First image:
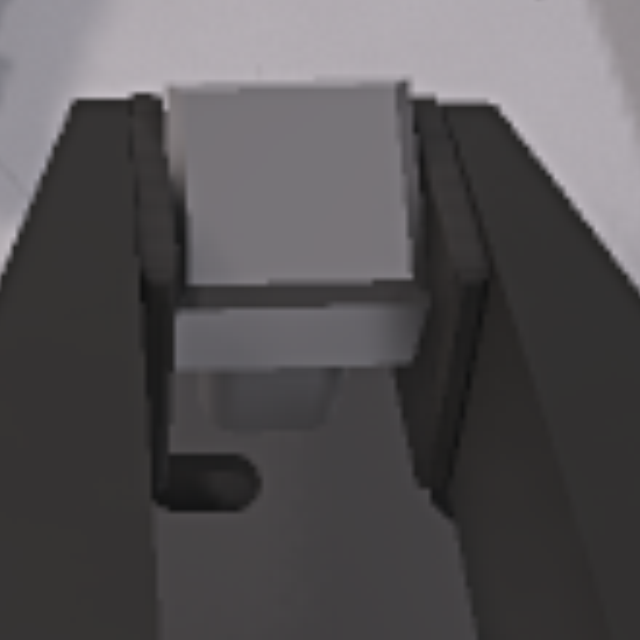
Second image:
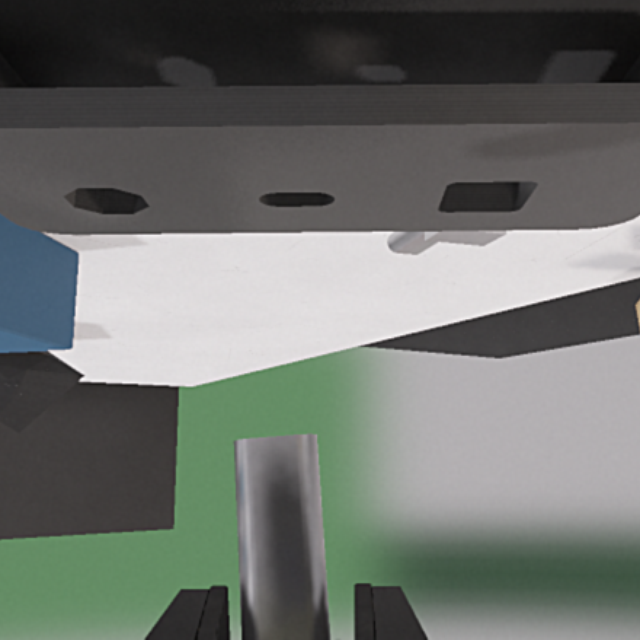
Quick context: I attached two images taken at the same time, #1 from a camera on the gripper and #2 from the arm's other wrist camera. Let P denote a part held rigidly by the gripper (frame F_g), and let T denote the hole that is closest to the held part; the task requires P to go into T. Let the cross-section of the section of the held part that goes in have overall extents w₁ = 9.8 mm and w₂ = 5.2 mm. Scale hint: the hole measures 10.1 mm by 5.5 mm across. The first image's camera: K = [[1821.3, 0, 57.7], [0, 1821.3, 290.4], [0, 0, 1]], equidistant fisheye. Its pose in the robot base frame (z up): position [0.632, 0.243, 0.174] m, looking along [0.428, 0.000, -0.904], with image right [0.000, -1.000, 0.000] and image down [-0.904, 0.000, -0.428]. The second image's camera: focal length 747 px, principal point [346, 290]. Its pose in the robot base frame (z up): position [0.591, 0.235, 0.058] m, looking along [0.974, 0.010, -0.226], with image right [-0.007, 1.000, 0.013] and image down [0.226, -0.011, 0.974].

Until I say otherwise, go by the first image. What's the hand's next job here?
Swing the part's tail end 3.1° to the right and 3.2° further from the camera, pivoting on its tip. Move the part 3.4 mm to the left and 3.8 mm further from the camera. Then slide it straight in.
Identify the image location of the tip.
[270, 397]
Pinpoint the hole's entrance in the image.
[204, 482]
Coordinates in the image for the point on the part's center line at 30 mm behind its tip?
[291, 215]
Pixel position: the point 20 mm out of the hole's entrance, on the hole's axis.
[223, 397]
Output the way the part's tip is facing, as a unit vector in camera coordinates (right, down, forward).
[0.07, 0.39, 0.92]
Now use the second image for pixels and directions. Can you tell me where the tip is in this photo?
[275, 438]
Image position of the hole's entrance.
[296, 199]
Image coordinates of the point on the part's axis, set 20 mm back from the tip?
[285, 621]
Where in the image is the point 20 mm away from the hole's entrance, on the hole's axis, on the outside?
[296, 349]
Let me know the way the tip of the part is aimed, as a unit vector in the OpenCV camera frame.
[-0.08, -0.96, 0.26]
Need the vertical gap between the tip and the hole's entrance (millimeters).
31.1 mm
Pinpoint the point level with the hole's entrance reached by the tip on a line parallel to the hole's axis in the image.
[277, 187]
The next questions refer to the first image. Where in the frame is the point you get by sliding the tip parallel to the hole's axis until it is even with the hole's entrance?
[231, 531]
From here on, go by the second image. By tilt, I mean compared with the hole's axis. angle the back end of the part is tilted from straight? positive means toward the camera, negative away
+2.6°
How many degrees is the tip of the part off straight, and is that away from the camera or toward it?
2.6°, away from the camera
